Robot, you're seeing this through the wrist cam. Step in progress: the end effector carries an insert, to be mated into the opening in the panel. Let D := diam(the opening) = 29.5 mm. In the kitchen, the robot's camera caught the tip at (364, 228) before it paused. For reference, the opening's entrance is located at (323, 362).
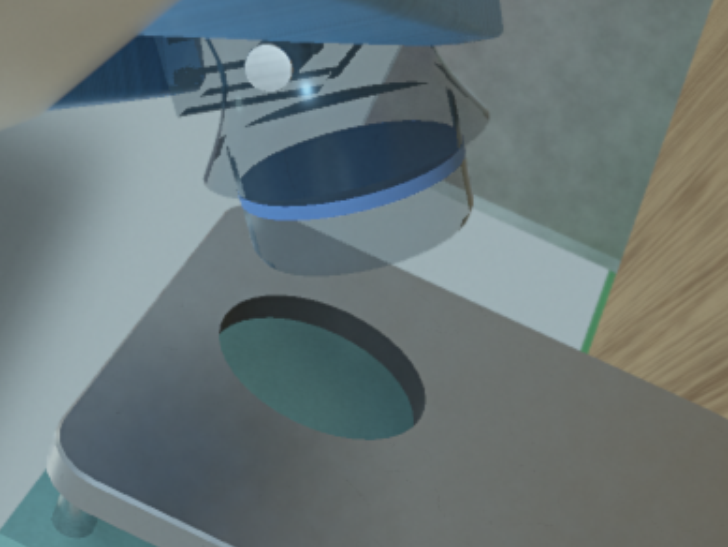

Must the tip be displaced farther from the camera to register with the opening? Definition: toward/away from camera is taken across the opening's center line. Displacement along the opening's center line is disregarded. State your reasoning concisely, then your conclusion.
Tip at (364, 228), opening at (323, 362)
Gap along the axis ≈ 19.5 mm
Pushed straight in, it lands at (311, 346)
Its miss has a component of 9.0 px farther from the camera
Scale that way ≈ 4.03 px/mm
Offset = 9.0 / 4.03 = 2.2 mm
=> no
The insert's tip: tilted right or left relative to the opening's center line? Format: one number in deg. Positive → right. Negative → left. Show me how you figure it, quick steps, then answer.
Tip at (364, 228)
20 mm back along its center line: (329, 78)
If it were straight, that would be at (426, 90)
The difference has a component of 94.2 px left
At about 8.3 px/mm, that's 94.2 / 8.3 = 11.3 mm
Its rear end leans asin(11.3 / 20) = 34° that way, so its tip points right
=> 34
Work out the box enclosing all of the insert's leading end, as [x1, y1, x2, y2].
[261, 187, 470, 275]
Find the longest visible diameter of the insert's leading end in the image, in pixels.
214
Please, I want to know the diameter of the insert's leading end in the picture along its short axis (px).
76
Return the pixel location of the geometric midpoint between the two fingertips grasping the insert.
(319, 30)
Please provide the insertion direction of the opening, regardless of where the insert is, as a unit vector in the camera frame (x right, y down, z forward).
[-0.34, 0.82, 0.47]
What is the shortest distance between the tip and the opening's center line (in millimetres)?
3.3
